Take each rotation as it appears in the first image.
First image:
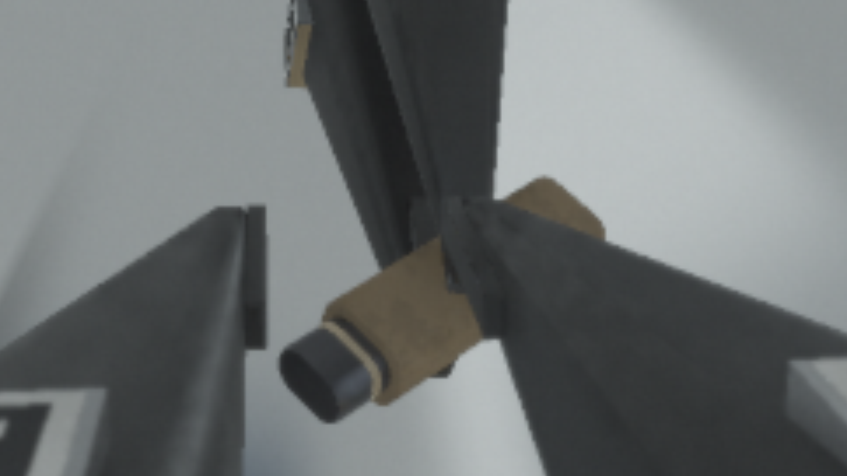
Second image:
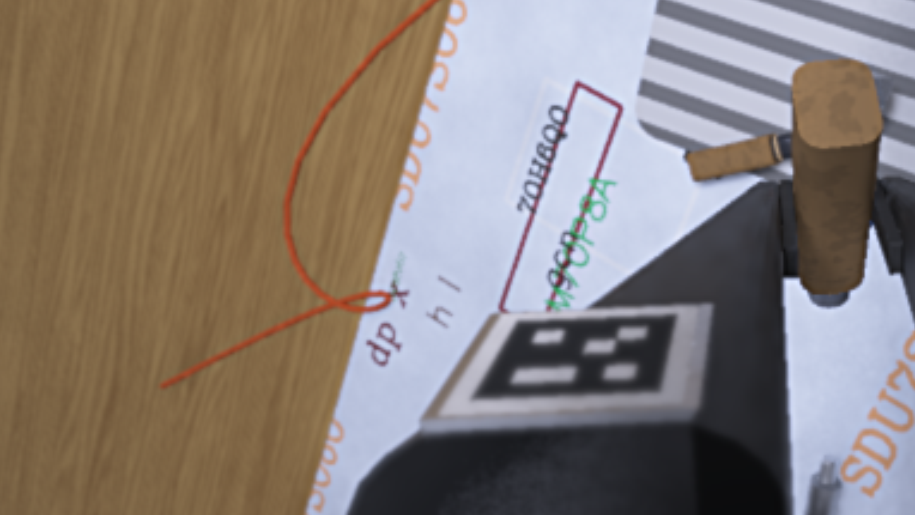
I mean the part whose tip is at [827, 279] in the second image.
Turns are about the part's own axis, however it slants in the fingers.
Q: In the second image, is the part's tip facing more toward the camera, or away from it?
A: away
